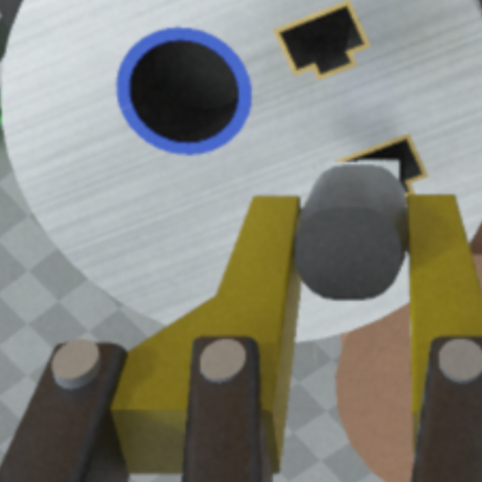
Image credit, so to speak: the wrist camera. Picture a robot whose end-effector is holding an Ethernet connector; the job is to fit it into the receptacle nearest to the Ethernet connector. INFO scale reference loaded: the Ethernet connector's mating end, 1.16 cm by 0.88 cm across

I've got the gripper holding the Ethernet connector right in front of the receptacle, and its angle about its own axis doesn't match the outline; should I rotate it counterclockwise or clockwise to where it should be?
Rotate it 21° counterclockwise.
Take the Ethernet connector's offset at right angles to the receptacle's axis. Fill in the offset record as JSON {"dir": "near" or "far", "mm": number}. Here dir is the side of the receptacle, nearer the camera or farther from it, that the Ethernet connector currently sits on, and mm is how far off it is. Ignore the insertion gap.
{"dir": "near", "mm": 2}
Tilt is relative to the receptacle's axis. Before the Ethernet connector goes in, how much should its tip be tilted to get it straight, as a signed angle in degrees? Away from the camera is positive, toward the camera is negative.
-17°
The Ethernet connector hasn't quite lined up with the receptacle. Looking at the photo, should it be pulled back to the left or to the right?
It should be pulled back to the right.
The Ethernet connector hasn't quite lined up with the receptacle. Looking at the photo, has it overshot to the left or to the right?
It has overshot to the left.
